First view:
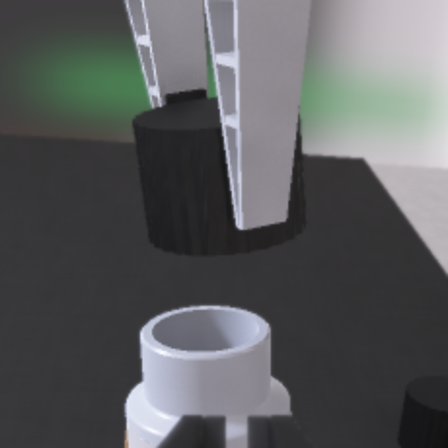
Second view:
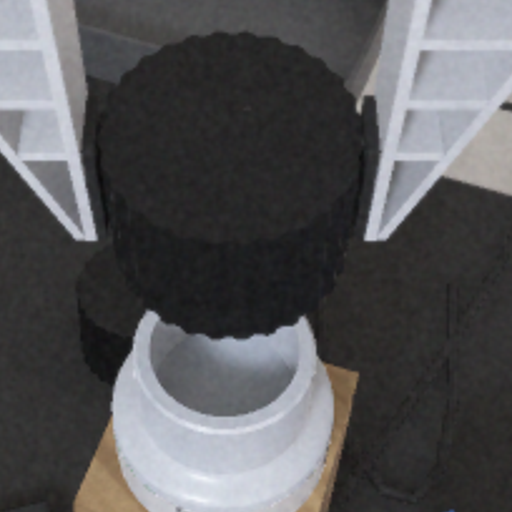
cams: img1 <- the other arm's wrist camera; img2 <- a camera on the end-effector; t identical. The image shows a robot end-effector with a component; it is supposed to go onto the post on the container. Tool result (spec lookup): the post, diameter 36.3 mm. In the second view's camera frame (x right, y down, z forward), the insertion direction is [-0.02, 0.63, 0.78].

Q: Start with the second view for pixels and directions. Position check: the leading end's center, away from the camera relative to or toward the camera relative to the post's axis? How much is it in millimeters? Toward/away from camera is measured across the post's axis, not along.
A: away, 7.0 mm
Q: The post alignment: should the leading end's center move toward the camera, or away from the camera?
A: toward
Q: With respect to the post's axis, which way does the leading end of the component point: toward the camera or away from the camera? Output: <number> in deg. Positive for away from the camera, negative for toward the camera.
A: 4
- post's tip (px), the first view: (205, 329)
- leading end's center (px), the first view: (227, 229)
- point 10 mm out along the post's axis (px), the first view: (204, 295)
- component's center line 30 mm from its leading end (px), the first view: (216, 115)
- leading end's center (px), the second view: (230, 235)
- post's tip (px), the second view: (224, 348)
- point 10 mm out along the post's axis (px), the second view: (225, 321)
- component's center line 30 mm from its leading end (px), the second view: (230, 134)
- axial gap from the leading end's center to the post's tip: 28.1 mm
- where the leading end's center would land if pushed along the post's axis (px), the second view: (228, 318)
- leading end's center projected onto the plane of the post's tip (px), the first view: (229, 326)
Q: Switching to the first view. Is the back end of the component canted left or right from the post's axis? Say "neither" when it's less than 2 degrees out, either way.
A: left
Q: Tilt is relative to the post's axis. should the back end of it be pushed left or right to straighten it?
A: right
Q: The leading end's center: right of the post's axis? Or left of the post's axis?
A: right
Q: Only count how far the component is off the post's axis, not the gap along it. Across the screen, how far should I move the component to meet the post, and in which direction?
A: 6.8 mm to the left
